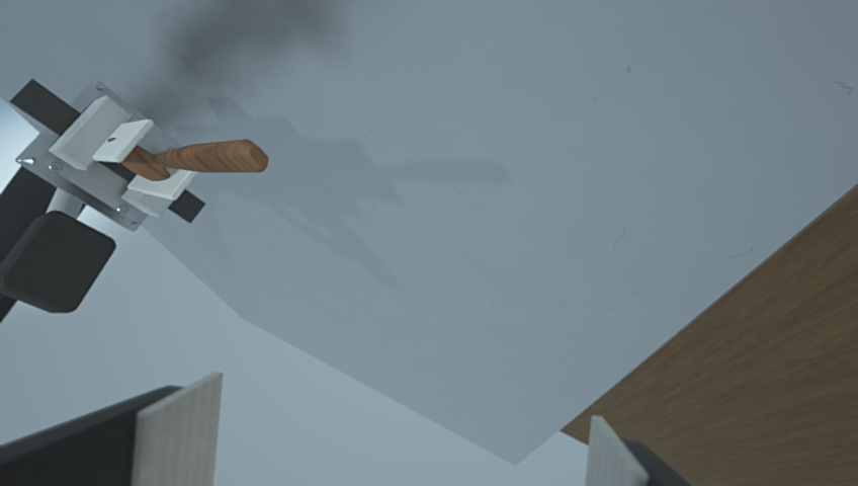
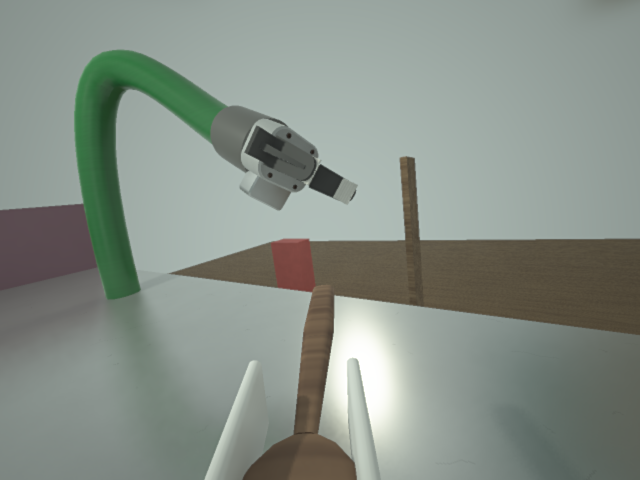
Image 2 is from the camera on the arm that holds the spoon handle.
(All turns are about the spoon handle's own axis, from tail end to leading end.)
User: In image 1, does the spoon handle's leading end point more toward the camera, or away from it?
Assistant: Toward

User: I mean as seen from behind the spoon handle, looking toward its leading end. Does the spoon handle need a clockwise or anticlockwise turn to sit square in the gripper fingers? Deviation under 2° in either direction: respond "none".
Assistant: Clockwise

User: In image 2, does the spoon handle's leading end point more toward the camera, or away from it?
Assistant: Away

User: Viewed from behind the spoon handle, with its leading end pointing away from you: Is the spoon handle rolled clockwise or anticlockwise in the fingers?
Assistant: Anticlockwise
